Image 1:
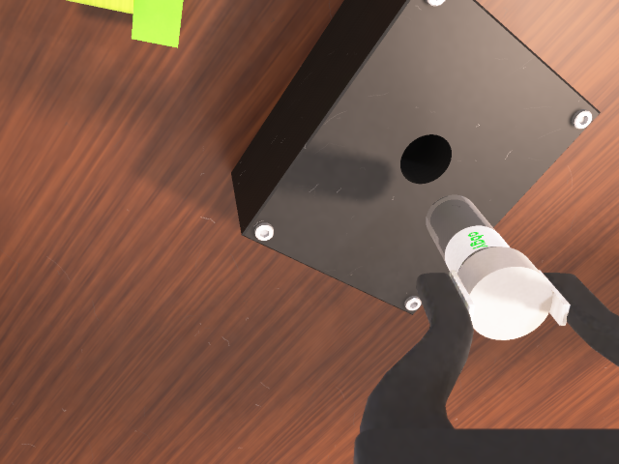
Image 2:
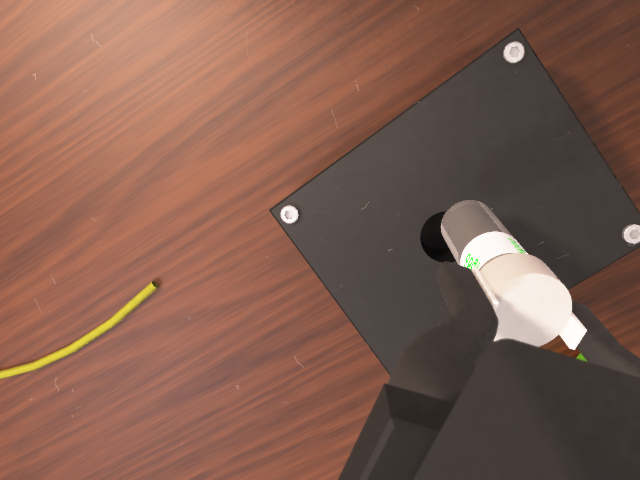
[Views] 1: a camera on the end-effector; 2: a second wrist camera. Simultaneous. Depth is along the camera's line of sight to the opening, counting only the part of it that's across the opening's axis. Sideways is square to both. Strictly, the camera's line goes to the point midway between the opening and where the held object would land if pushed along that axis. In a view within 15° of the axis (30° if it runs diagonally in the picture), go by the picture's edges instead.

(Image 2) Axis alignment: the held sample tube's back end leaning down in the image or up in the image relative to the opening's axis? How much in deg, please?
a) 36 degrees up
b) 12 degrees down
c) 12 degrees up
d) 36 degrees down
b
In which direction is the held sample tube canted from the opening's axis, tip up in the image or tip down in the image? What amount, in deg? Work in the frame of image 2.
Up, 12 degrees
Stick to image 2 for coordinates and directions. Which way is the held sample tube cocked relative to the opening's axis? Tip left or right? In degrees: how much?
Left, 7 degrees
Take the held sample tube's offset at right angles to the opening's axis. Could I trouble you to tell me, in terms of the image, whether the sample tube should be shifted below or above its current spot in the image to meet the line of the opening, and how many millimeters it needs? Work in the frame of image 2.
Below, 8.4 mm
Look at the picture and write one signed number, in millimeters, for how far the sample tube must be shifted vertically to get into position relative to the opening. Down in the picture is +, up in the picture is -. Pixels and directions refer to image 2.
+8.4 mm
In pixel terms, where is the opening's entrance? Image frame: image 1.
[426, 159]
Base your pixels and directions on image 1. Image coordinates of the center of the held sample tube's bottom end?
[450, 217]
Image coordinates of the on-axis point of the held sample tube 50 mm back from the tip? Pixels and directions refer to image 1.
[507, 301]
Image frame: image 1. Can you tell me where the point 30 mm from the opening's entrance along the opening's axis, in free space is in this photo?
[465, 204]
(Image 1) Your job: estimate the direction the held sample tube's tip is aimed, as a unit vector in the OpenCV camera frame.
[0.00, -0.41, 0.91]
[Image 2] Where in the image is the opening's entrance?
[446, 237]
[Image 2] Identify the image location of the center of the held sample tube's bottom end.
[466, 223]
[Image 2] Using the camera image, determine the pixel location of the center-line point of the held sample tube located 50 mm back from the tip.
[525, 310]
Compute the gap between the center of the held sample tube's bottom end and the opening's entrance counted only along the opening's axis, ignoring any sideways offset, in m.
0.0228 m
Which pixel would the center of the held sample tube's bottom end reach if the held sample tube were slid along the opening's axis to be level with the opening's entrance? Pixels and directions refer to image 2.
[456, 212]
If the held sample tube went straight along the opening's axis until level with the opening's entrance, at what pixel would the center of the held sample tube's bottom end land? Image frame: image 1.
[423, 183]
